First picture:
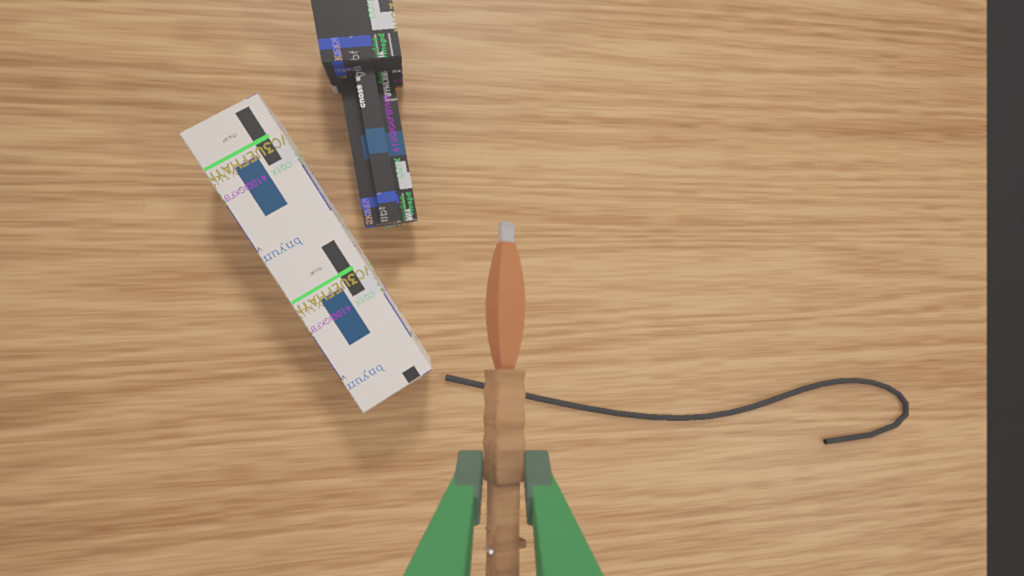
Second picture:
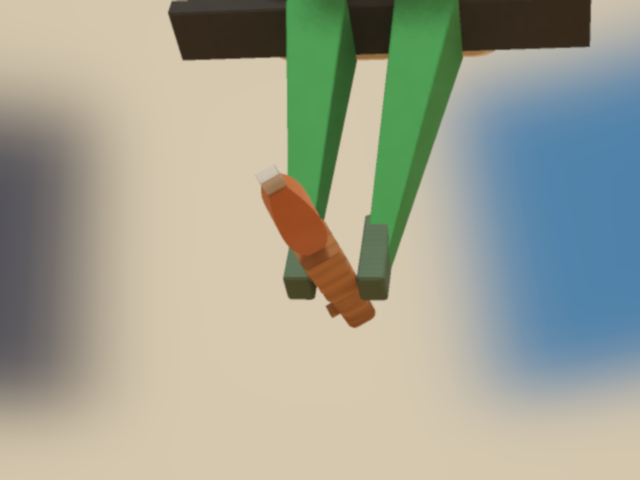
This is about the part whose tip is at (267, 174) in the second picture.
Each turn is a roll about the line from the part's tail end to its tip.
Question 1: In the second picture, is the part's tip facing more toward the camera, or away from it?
Toward
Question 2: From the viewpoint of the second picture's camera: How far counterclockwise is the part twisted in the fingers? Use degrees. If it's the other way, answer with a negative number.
+31
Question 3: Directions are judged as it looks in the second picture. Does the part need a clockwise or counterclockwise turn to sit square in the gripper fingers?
Clockwise
